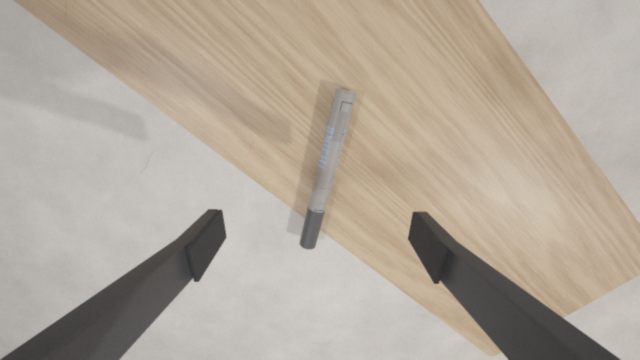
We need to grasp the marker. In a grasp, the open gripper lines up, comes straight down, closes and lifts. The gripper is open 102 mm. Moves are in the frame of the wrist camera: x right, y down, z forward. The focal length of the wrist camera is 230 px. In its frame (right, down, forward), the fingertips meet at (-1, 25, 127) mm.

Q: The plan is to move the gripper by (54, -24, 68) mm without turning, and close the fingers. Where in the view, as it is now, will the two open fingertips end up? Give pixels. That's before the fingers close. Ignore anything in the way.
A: (322, 179) and (442, 180)

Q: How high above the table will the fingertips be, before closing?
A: 9 mm

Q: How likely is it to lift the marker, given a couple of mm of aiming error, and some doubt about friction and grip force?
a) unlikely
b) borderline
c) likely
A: a

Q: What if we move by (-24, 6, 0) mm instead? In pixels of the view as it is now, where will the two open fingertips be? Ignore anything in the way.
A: (182, 234) and (367, 236)

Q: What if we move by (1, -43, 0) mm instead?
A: (226, 144) and (411, 146)

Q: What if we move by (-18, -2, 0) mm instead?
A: (192, 220) and (377, 222)

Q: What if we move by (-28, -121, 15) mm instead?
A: (189, 23) and (355, 25)

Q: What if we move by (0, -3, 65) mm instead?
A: (257, 205) and (379, 206)

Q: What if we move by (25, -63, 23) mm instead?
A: (278, 120) and (434, 122)

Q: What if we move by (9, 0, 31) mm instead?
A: (256, 215) and (405, 216)
